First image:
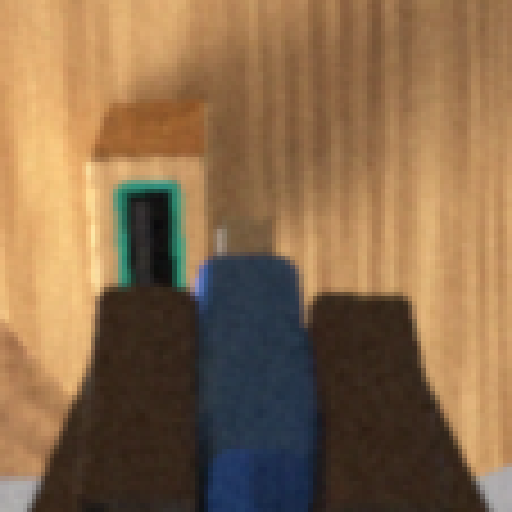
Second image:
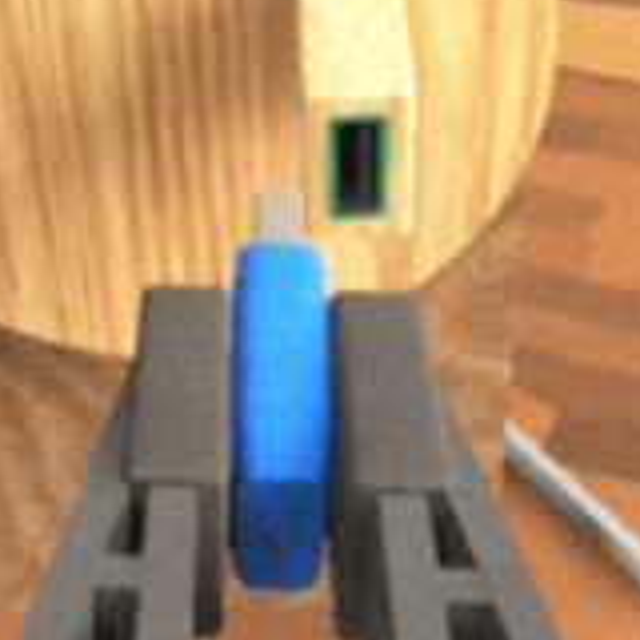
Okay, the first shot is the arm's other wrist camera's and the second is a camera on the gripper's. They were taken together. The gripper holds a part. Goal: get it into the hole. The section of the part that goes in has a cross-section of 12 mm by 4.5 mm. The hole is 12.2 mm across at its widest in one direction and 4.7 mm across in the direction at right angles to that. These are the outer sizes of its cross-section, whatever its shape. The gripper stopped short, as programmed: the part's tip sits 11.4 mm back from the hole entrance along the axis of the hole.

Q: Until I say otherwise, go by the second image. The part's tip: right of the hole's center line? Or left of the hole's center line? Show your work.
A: Leading end at [275, 239], hole at [357, 168]
Gap along the axis ≈ 11.4 mm
Pushed straight in, it lands at [274, 170]
Its miss has a component of 82.8 px left
Scale that way ≈ 9.39 px/mm
Offset = 82.8 / 9.39 = 8.8 mm
Answer: Left
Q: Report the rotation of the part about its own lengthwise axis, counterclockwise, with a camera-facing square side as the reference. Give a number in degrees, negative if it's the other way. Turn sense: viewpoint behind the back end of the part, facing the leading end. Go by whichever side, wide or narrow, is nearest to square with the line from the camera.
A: -3
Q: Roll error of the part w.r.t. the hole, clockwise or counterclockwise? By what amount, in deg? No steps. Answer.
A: Clockwise, 5°
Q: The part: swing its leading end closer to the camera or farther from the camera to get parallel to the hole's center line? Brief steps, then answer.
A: If it were straight, the part would be seen about 40° from end-on
It's seen about 32° from end-on
Its back end leans 40 - 32 = 8° closer to the camera, so its leading end points farther from the camera
Answer: Closer
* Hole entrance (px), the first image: [151, 250]
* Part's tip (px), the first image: [243, 276]
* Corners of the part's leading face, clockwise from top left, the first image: [221, 214], [271, 216], [264, 336], [216, 334]
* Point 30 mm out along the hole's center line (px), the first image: [139, 337]
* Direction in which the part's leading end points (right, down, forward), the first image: [0.04, -0.43, 0.90]
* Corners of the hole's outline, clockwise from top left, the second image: [334, 121], [380, 119], [378, 212], [335, 213]
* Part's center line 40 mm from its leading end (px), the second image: [278, 496]
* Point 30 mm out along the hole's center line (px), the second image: [372, 365]
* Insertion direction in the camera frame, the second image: [0.04, -0.69, 0.72]
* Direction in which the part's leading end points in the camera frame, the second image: [0.06, -0.58, 0.81]
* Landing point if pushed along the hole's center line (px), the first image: [241, 247]
